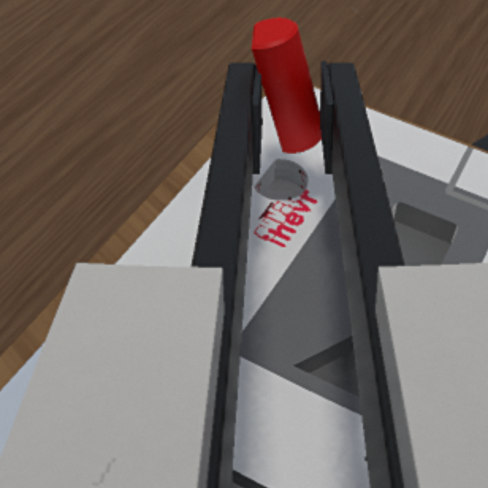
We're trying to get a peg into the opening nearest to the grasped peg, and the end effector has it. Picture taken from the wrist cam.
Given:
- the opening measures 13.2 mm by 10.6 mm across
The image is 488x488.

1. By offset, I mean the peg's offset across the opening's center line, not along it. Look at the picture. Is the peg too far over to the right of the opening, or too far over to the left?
right

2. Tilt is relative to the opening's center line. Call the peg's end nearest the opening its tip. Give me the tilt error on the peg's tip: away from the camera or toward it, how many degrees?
Toward the camera, 9°

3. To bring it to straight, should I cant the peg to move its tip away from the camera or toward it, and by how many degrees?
Tip away from the camera, 9°

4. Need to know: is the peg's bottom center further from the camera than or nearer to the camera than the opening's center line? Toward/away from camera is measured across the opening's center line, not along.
nearer

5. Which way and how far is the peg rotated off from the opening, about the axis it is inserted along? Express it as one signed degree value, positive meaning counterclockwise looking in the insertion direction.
+29°

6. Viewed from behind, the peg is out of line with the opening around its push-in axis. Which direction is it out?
Counterclockwise

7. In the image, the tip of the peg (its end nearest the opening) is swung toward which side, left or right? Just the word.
right
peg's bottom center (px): x=298, y=138
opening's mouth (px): x=280, y=179
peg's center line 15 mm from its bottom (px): x=282, y=79
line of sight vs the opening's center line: 42°
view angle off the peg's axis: 55°
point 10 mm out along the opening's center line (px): x=281, y=149
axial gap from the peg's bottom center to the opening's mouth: 17.4 mm
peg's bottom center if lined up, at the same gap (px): x=282, y=125
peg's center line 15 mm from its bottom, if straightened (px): x=302, y=85
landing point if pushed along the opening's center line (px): x=294, y=192
